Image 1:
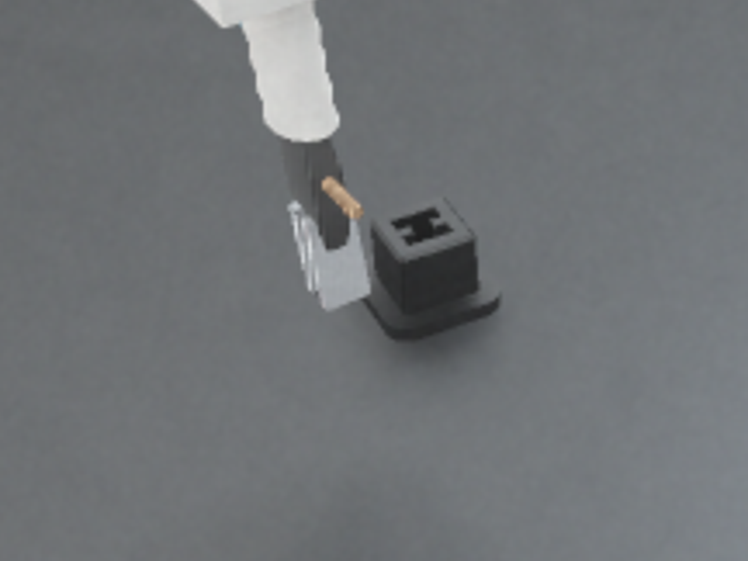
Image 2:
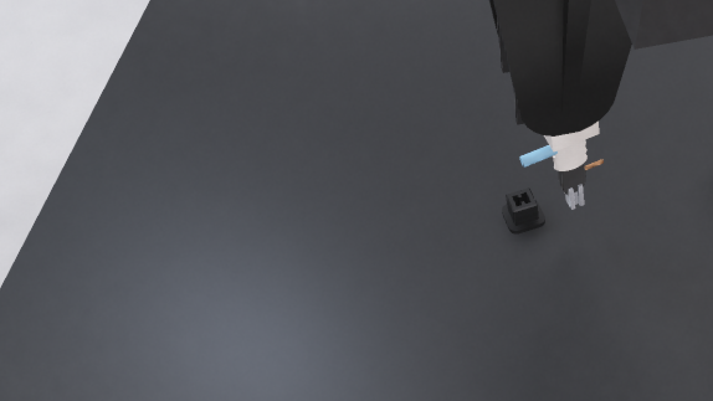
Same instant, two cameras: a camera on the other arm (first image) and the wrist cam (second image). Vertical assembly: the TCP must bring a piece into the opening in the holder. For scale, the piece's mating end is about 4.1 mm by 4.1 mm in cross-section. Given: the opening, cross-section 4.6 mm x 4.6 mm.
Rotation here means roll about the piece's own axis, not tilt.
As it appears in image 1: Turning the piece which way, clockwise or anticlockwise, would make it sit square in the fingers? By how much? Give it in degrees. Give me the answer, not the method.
10° clockwise
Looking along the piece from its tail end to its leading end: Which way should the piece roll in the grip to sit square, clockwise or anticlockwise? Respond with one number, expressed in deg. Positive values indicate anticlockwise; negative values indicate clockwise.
-10
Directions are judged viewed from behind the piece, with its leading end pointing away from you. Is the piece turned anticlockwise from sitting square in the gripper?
yes
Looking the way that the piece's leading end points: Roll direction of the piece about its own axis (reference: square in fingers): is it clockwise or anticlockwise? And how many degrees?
10° anticlockwise
